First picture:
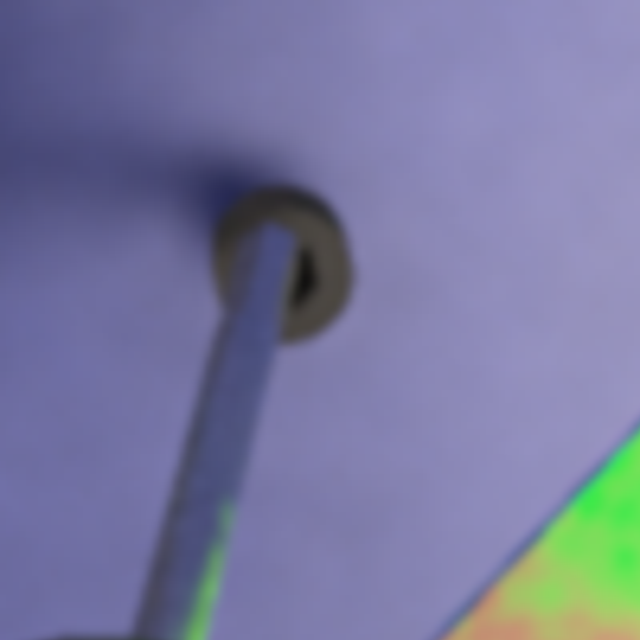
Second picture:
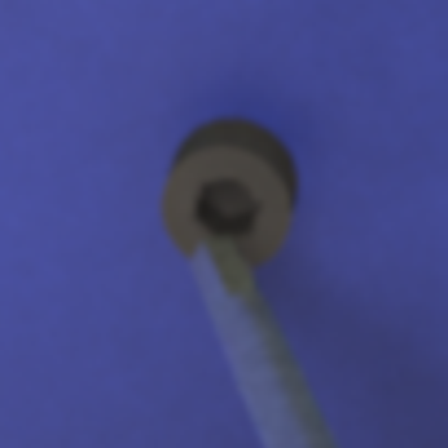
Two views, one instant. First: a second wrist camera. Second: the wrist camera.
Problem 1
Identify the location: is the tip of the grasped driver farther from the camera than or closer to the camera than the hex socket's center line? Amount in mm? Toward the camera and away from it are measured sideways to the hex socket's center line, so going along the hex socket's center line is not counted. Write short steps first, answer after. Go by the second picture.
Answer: The second picture: tip at [217, 260], hex socket at [226, 210]
The first picture: tip at [270, 249], hex socket at [284, 278]
Let g be the gap along the axis, d the offset away from the second picture's camera, and s the offset to the right in the second picture
s ≈ 0.3 mm
In the second picture it looks 2.7 mm out along the axis: 0.37 g + 0.93 d = 2.7
In the first picture it looks -1.6 mm out along the axis: 0.29 g - 0.95 d + 0.05 s = -1.6
Solving: g = 1.7 mm, d = 2.2 mm
Answer: Farther, 2.2 mm

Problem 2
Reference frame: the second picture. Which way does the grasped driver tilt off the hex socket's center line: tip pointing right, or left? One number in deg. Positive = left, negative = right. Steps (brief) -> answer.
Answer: Tip at [217, 260]
20 mm back along its center line: [275, 390]
If it were straight, that would be at [175, 413]
The difference has a component of 90.0 px right
At about 20.37 px/mm, that's 90.0 / 20.37 = 4.4 mm
Its rear end leans asin(4.4 / 20) = 13° that way, so its tip points left
Answer: 13

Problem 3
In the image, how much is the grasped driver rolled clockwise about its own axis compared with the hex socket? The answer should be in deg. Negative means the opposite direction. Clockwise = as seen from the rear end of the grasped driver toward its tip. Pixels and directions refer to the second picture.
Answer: 14

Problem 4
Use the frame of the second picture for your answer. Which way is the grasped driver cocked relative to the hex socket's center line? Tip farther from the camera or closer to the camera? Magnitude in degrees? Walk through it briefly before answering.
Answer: Tip at [217, 260]
20 mm back along its center line: [275, 390]
If it were straight, that would be at [175, 413]
The difference has a component of 45.7 px closer to the camera
At about 18.46 px/mm, that's 45.7 / 18.46 = 2.5 mm
Its rear end leans asin(2.5 / 20) = 7° that way, so its tip points farther from the camera
Answer: Farther, 7°

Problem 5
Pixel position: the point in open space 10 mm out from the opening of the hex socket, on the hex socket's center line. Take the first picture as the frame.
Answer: [297, 336]

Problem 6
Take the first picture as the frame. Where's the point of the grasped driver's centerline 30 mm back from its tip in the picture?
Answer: [191, 548]

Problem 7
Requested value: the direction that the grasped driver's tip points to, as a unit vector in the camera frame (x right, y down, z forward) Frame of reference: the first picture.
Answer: [0.18, -0.60, 0.78]

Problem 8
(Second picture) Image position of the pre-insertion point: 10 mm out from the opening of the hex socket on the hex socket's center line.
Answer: [206, 279]

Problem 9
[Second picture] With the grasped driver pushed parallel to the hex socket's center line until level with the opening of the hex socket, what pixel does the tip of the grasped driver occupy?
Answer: [220, 248]

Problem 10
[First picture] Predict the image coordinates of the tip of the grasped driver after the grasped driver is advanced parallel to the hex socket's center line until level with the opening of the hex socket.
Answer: [268, 239]

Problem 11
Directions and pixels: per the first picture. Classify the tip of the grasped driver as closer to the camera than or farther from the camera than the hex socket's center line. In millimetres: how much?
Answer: Closer, 2.2 mm
